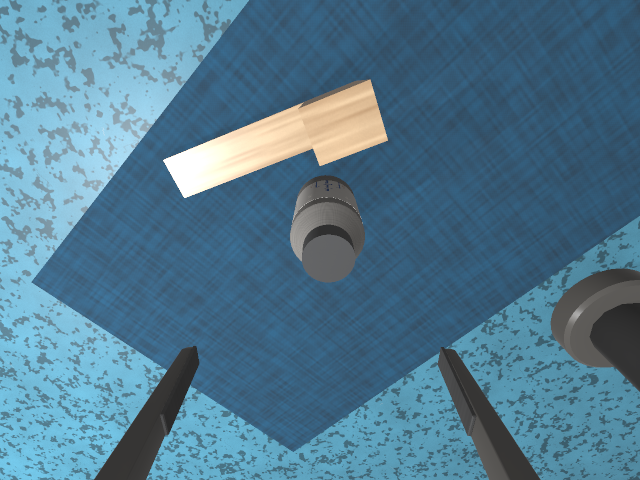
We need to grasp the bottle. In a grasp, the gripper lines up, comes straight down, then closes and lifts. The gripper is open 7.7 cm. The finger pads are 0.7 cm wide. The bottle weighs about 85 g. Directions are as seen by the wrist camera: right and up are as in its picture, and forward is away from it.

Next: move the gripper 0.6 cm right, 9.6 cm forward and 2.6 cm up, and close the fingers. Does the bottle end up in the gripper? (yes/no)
no

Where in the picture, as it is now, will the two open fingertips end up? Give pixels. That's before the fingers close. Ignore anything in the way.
(264, 258) and (393, 258)

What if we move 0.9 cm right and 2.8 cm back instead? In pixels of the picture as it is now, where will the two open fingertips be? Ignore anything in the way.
(194, 392) and (513, 393)

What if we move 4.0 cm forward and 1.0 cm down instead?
(230, 348) and (407, 349)

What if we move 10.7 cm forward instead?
(257, 298) and (380, 298)

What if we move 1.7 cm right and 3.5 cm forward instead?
(267, 326) and (449, 327)

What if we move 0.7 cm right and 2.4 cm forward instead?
(237, 334) and (435, 335)

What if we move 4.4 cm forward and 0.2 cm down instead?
(232, 327) and (405, 328)

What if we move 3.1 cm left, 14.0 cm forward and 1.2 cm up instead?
(223, 273) and (329, 274)
